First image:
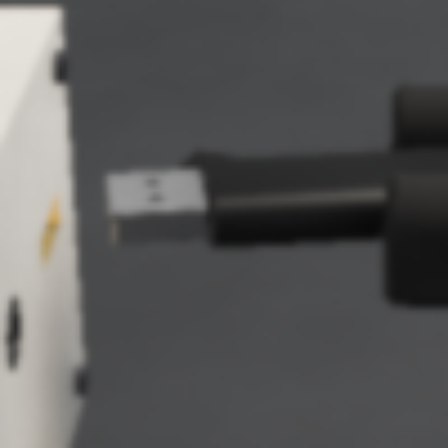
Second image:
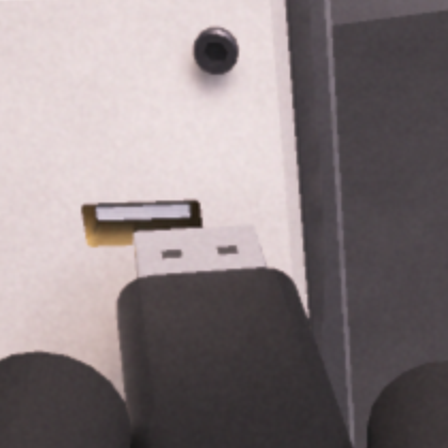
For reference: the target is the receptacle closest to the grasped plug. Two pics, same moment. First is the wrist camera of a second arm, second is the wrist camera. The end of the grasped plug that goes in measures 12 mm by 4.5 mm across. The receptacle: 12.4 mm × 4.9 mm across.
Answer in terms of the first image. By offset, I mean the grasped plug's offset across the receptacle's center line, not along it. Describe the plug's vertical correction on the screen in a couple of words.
Move it down
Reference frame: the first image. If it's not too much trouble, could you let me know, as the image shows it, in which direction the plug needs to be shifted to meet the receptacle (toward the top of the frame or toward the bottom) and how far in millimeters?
Toward the bottom of the frame, 2.9 mm
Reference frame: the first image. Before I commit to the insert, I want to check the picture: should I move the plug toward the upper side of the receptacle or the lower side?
Move it toward the lower side in the picture.
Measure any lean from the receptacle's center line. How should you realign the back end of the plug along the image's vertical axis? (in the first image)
Tilt it down
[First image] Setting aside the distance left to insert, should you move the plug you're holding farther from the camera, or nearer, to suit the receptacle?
Nearer
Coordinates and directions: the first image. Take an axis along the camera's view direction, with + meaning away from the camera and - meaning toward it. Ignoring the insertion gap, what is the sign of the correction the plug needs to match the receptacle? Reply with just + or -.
-
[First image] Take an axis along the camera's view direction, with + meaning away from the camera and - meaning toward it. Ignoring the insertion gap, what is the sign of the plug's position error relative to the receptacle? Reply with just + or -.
+
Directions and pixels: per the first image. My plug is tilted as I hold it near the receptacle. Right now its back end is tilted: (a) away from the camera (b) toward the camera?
a
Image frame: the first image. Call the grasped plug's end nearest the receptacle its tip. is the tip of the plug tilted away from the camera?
no
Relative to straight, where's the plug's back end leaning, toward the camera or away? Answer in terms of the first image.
It's leaning away from the camera.
